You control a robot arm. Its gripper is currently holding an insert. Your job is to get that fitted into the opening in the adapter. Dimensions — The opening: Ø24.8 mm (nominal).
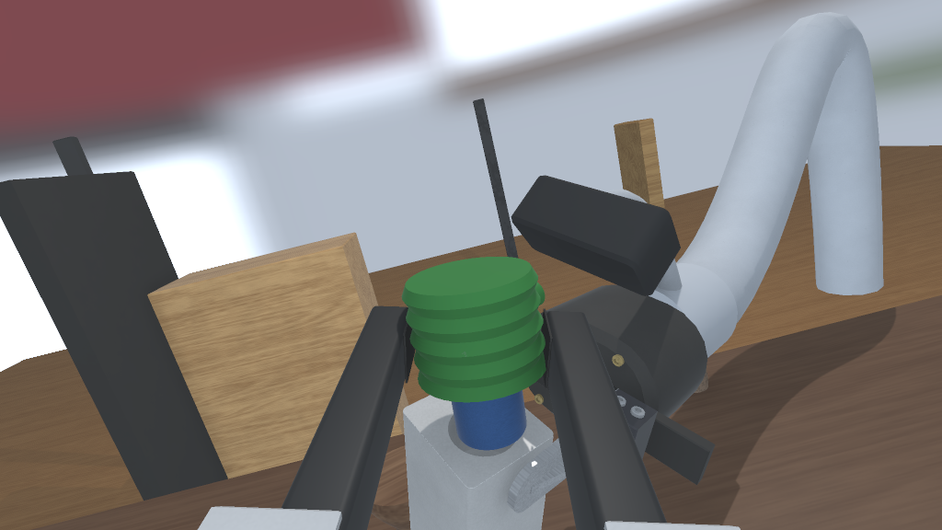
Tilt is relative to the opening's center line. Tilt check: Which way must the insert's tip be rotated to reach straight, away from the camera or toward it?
The tip must be rotated 11.3° away from the camera.
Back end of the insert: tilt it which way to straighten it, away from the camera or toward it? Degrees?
Toward the camera, 11.3°
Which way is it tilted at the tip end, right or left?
right
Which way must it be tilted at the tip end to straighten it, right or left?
left
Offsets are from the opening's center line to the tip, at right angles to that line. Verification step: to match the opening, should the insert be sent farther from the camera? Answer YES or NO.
YES
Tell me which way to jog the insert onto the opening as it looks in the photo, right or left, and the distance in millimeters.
Left, 3.1 millimeters
